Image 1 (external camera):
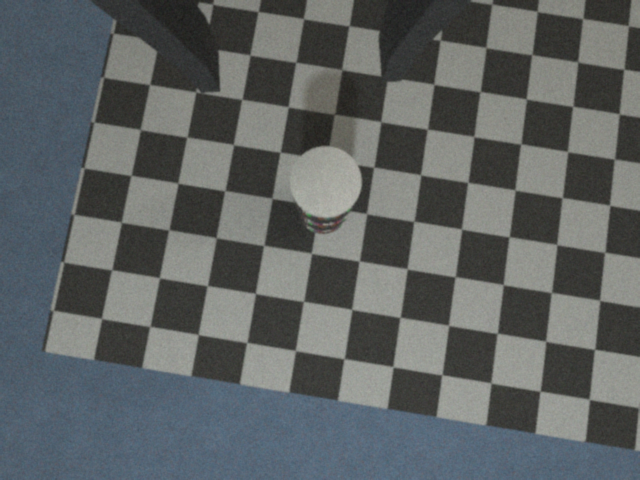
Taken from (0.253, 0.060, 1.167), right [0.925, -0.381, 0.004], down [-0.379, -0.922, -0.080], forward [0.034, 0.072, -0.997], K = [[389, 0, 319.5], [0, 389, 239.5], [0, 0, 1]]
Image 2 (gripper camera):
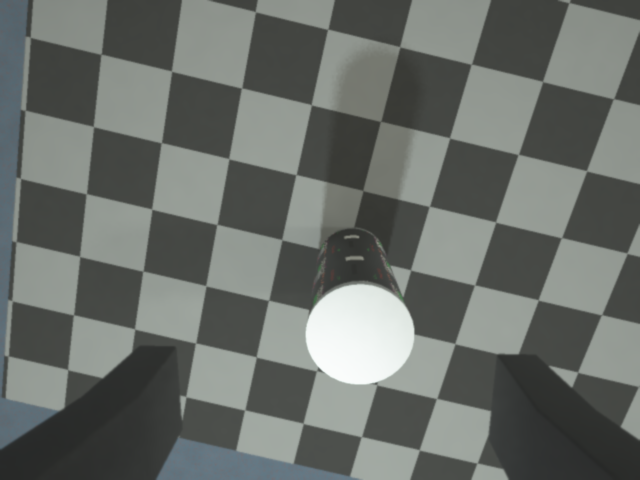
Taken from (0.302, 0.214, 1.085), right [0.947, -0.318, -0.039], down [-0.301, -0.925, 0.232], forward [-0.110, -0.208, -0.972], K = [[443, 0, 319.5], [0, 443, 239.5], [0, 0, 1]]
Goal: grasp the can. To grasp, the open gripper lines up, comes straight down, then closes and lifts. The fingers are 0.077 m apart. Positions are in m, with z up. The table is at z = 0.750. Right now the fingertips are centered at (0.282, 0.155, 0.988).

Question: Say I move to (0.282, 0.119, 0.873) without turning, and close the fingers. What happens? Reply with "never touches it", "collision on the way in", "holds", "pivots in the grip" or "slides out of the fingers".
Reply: holds

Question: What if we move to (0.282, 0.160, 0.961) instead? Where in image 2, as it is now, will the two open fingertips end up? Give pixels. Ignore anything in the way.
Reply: (204, 328) and (458, 334)

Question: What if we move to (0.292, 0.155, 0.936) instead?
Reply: (254, 302) and (470, 306)
